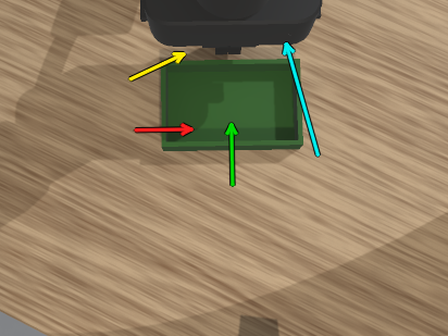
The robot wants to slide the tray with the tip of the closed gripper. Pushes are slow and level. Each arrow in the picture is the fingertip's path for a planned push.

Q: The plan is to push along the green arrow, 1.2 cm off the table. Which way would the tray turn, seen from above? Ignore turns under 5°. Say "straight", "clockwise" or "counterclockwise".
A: straight
